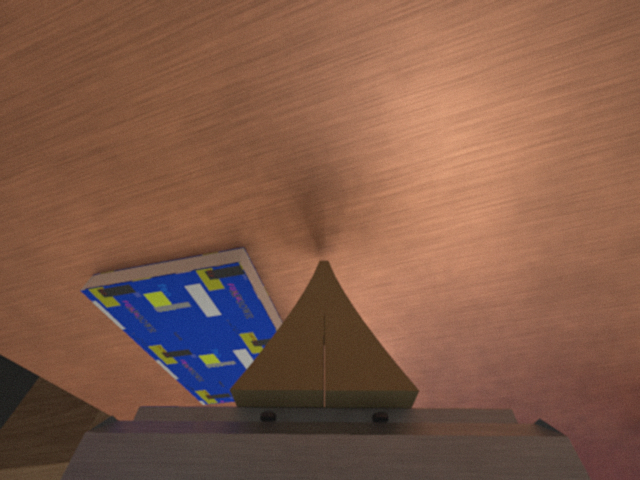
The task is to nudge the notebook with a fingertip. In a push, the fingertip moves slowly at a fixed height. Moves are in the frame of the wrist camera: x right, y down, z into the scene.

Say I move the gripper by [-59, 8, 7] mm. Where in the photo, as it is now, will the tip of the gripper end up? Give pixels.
[214, 276]

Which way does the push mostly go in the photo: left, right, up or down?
left

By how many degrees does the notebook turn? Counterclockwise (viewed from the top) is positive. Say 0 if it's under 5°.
13

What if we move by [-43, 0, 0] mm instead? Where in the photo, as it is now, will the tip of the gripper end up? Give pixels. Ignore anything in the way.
[240, 264]
